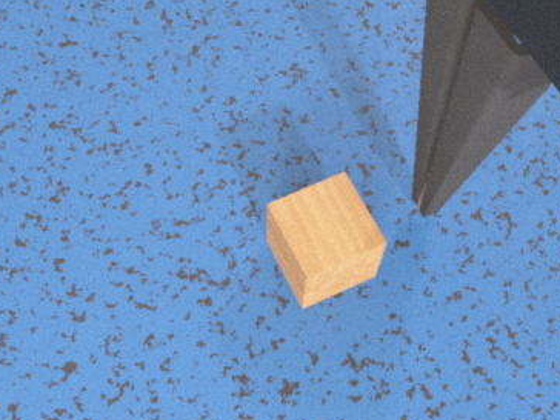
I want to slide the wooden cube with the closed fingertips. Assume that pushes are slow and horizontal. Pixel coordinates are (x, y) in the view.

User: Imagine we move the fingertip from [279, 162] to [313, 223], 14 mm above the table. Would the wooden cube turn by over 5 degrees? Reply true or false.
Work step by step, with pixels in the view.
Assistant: In the view, it goes mostly down.
The center of mass is at [323, 241].
The push's line passes through the center of mass.
Pushing down, through the center of mass, slides it with almost no turn.
Answer: false
